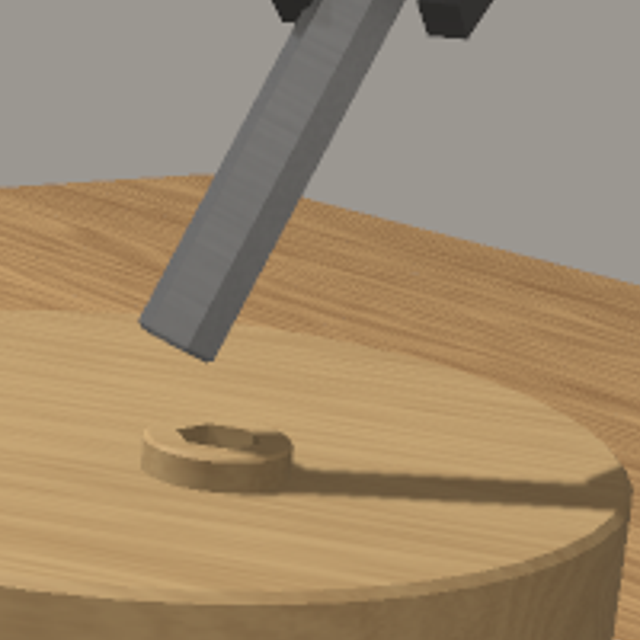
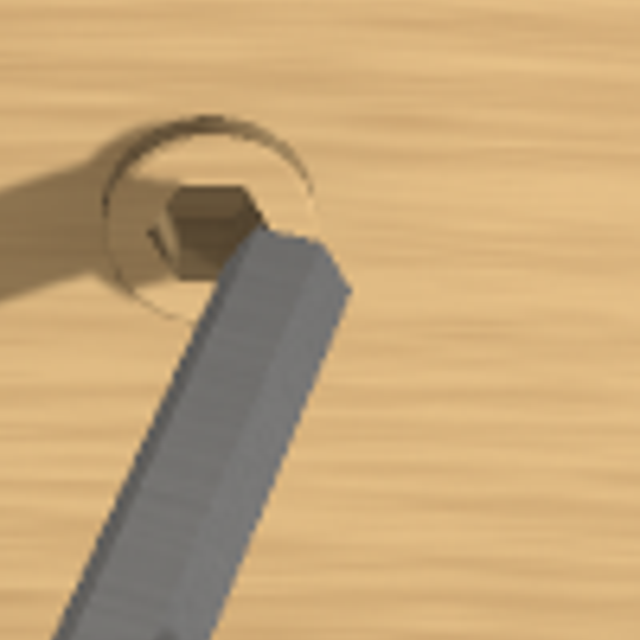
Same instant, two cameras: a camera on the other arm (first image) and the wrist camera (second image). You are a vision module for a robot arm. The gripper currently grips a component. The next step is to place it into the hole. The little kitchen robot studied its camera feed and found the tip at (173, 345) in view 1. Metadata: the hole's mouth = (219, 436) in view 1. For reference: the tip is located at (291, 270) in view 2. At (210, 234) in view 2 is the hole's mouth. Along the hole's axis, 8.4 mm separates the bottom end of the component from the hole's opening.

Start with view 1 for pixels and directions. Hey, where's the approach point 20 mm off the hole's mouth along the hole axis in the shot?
(237, 222)
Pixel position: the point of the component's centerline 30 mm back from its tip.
(329, 51)
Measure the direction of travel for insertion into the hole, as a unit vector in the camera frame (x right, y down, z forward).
[-0.10, 0.96, 0.26]
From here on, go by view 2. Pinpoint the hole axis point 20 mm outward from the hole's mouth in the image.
(223, 394)
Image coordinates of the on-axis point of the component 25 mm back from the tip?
(156, 581)
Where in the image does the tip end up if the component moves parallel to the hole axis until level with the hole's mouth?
(282, 209)
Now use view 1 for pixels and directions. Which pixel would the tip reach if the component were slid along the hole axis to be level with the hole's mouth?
(166, 434)
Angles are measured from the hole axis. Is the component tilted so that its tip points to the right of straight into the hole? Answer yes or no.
no
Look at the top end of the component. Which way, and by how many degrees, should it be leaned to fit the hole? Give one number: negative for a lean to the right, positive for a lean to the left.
+23°
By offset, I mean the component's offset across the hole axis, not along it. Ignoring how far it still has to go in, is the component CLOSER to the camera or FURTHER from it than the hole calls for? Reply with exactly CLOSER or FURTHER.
CLOSER
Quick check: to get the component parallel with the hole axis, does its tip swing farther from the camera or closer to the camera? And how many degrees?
farther, 12°
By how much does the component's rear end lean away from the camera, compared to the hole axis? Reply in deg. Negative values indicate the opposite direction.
12
